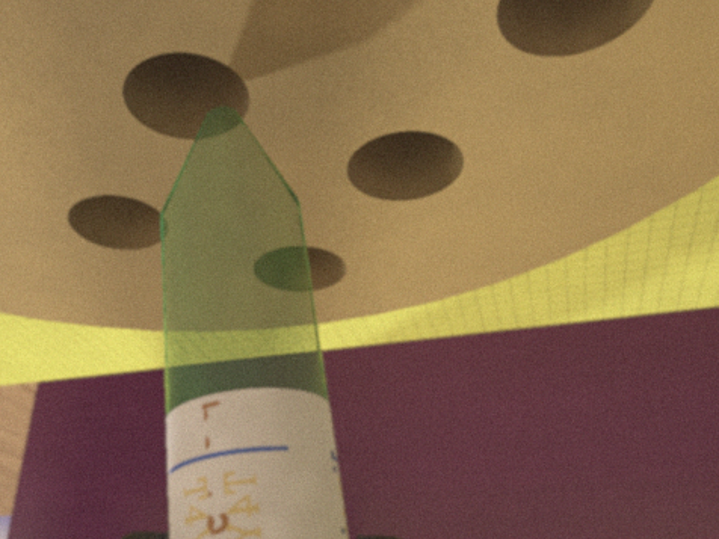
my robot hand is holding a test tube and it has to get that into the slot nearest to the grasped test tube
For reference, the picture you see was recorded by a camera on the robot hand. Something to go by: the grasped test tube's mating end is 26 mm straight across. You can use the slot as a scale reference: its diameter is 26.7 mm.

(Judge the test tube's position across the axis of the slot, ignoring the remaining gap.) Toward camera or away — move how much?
3.9 mm away from the camera.
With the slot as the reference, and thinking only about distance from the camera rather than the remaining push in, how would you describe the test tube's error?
Closer to the camera than the target
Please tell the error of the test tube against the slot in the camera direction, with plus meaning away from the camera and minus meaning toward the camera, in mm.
-3.9 mm
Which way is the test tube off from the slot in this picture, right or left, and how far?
Right, 7.7 mm
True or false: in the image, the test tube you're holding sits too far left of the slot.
False
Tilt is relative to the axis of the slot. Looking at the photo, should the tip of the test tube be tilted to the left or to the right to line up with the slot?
To the right.
